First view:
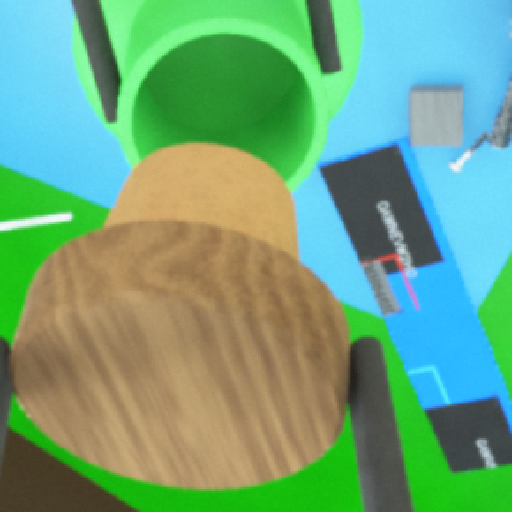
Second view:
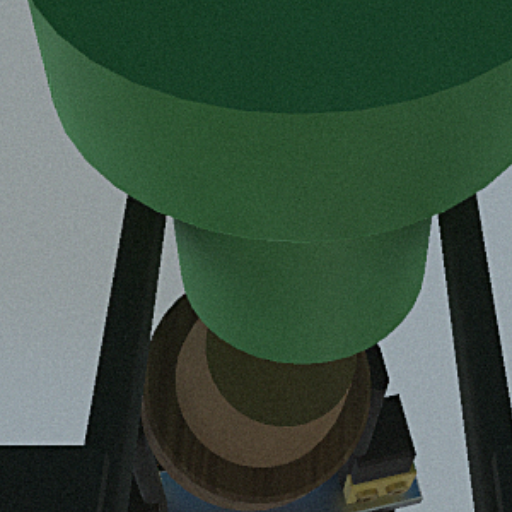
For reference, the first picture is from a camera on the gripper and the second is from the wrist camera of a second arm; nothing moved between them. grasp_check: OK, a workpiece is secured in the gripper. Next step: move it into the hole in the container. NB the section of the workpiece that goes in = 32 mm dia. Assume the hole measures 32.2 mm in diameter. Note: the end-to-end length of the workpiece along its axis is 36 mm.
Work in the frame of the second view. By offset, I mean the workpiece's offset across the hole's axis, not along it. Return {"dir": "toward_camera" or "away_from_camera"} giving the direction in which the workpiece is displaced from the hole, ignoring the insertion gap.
{"dir": "away_from_camera"}

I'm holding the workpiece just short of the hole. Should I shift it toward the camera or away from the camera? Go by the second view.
I should shift it toward the camera.

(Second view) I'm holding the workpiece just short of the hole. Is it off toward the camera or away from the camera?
It's off away from the camera.

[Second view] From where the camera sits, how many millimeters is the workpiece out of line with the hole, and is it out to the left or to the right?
3.6 mm, to the left

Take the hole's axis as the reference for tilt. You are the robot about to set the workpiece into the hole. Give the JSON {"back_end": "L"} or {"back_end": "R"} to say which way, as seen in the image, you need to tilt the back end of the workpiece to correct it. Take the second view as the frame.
{"back_end": "R"}

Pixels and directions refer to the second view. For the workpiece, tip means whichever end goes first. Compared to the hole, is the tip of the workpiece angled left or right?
Right.

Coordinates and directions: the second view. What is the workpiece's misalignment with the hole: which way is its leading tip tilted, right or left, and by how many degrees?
Right, 11 degrees

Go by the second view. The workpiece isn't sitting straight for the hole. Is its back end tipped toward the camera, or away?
Away

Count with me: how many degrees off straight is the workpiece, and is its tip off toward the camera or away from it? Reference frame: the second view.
17 degrees, toward the camera.
